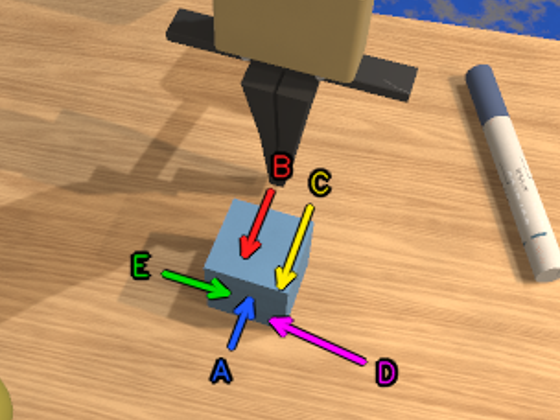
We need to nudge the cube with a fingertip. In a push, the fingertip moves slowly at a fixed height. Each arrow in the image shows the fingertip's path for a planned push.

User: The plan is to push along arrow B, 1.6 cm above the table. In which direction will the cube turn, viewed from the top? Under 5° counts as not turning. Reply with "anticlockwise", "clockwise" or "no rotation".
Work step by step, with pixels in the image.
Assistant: The push goes from (270, 191) to (245, 254).
In the image, it goes mostly down.
The center of mass is at (259, 265). Projected to the push's height, it's at (259, 270).
The push's line passes left of the center of mass.
Pushing down, left of the center of mass, turns it counterclockwise.
Answer: anticlockwise
